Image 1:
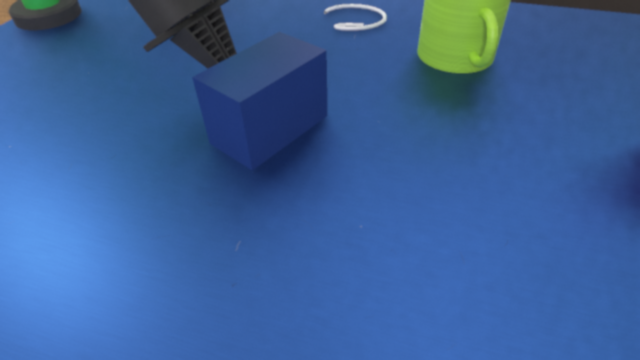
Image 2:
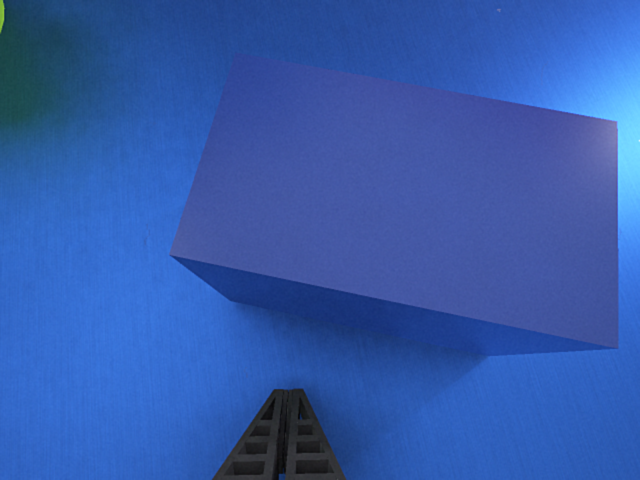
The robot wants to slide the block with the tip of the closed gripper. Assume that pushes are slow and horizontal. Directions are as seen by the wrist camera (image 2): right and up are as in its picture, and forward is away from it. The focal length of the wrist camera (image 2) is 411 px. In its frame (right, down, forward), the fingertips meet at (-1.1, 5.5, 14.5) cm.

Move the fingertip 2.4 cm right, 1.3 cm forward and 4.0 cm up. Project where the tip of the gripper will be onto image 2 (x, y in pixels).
(355, 278)

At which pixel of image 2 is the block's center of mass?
(383, 229)

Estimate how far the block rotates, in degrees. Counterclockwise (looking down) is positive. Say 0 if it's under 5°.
0

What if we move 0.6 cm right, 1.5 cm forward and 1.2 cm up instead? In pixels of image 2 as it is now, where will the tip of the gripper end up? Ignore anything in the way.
(308, 350)

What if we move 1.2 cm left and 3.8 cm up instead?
(255, 288)

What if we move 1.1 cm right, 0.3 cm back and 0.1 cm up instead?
(319, 397)
